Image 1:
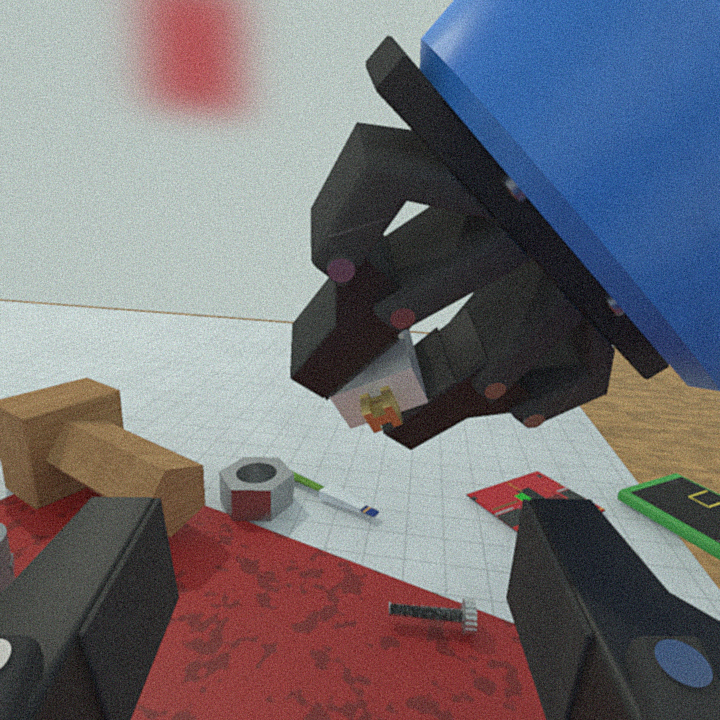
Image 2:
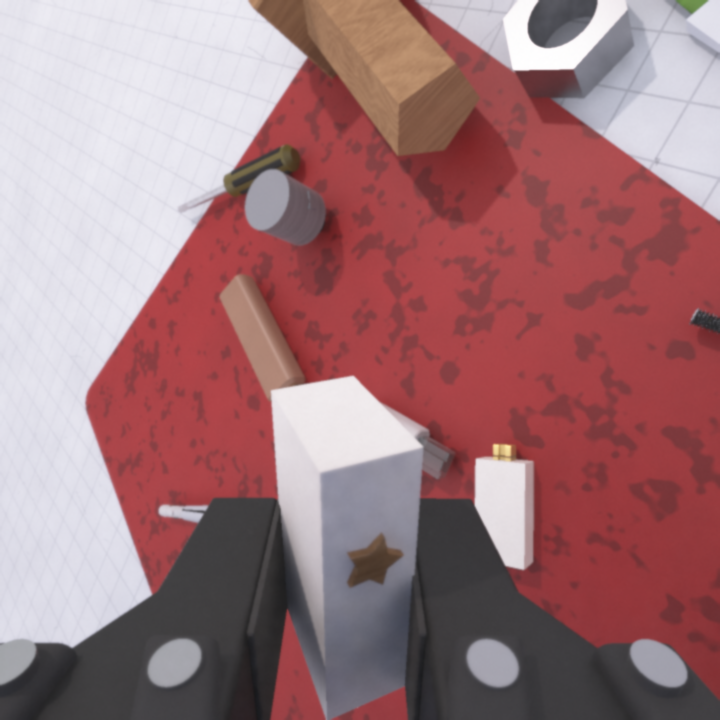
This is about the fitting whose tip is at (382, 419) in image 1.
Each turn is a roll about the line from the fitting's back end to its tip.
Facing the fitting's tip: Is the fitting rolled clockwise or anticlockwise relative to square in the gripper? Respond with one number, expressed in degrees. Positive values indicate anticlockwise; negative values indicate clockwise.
-23
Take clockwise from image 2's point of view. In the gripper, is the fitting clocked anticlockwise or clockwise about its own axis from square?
Anticlockwise
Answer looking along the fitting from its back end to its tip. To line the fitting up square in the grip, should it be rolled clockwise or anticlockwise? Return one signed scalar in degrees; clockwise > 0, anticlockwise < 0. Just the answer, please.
23
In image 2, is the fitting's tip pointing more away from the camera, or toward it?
Away
